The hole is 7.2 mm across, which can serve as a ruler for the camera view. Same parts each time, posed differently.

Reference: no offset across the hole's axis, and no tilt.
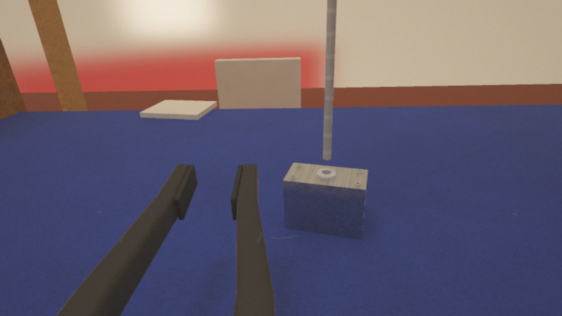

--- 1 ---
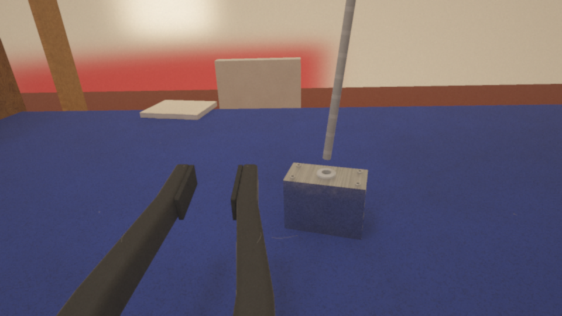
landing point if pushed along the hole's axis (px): [326, 173]
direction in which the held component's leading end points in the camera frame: [-0.08, 0.91, 0.40]

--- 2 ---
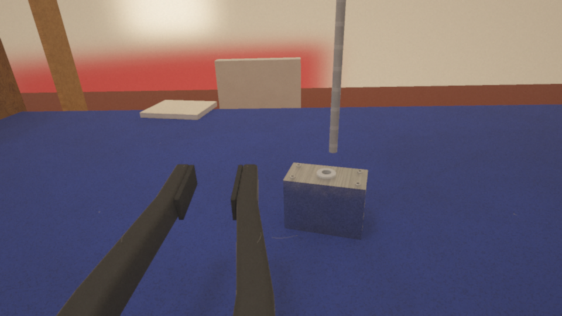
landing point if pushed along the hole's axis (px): [332, 172]
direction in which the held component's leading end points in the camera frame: [0.02, 0.91, 0.42]

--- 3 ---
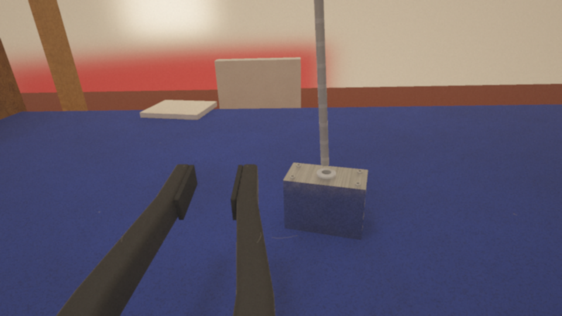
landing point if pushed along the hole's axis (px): [324, 171]
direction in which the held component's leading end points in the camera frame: [0.09, 0.89, 0.44]
